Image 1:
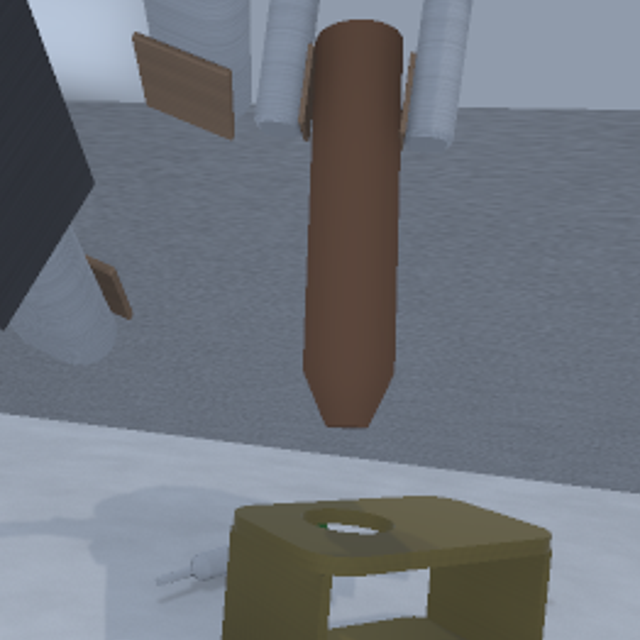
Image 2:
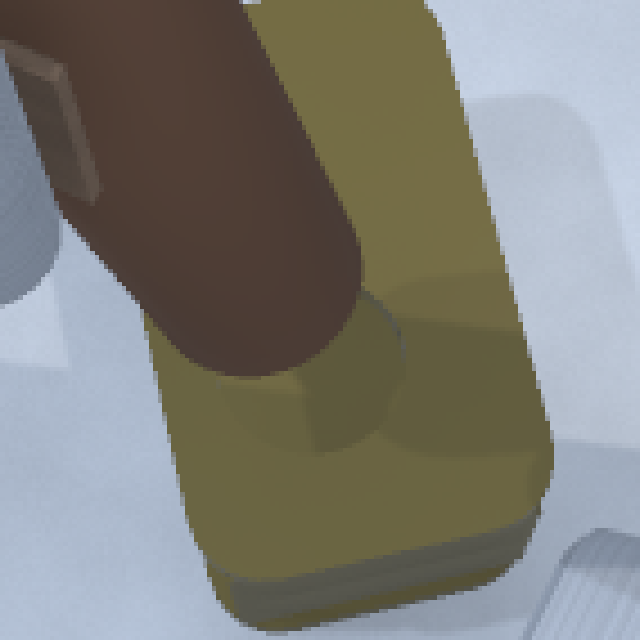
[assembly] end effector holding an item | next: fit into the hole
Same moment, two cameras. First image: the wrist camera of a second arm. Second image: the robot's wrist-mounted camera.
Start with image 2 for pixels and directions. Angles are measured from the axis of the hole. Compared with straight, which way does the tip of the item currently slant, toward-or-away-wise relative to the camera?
Toward the camera

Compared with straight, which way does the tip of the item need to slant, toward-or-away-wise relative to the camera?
Away from the camera

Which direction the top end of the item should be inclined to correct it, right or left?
It should be inclined to the right.

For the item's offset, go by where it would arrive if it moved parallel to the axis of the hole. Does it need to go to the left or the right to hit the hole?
right

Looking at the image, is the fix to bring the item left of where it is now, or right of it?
The fix is to bring it right.

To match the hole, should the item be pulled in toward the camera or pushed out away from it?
Pushed out

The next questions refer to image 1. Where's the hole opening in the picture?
(347, 520)

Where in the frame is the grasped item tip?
(346, 427)

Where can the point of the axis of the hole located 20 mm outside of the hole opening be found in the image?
(354, 450)

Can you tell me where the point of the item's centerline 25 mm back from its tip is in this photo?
(349, 340)

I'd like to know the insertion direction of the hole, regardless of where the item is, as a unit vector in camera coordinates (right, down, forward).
[-0.08, 0.99, 0.06]

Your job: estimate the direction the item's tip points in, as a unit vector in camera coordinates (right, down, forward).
[-0.04, 0.99, -0.12]

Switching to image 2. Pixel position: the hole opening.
(311, 362)

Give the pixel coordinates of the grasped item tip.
(283, 316)

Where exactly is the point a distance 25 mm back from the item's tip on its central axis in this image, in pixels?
(237, 247)

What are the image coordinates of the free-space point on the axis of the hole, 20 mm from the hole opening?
(308, 319)

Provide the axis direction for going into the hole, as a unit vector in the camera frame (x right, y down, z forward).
[-0.01, 0.27, 0.96]

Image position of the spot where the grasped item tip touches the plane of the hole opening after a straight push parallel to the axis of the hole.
(289, 373)

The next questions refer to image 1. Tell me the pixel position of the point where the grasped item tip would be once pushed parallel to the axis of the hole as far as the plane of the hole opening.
(338, 517)
